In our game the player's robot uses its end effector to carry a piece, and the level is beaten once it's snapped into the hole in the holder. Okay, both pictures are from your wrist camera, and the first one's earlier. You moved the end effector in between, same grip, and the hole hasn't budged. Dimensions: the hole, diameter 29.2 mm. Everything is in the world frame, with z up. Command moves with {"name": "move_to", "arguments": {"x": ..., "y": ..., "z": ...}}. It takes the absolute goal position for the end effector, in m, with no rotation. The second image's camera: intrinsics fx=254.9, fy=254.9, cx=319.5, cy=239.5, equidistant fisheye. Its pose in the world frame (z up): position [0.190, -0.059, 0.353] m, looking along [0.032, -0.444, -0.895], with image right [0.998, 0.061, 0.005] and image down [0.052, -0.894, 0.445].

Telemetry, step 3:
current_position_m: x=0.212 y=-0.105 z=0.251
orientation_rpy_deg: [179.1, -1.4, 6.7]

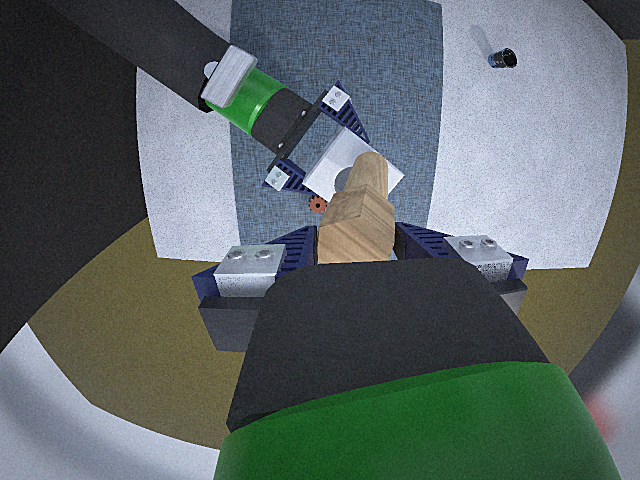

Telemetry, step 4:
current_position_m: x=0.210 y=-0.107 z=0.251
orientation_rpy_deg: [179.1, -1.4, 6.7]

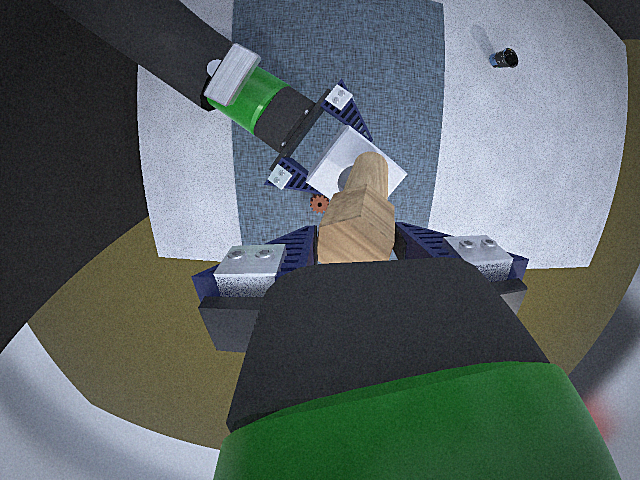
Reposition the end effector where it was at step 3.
{"name": "move_to", "arguments": {"x": 0.212, "y": -0.105, "z": 0.251}}
